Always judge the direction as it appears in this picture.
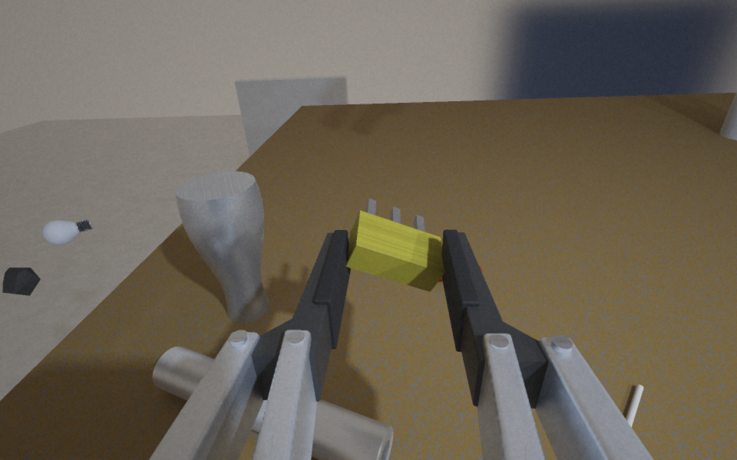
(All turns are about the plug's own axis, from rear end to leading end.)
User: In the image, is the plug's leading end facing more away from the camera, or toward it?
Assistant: Away
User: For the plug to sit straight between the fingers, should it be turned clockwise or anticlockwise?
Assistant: Anticlockwise
